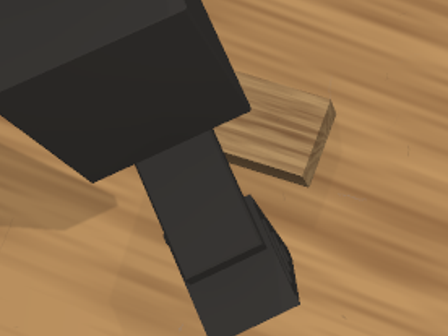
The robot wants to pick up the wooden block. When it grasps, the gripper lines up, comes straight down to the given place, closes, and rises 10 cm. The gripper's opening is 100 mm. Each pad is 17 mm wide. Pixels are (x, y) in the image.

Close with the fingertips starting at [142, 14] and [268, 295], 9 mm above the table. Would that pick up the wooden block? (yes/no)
no
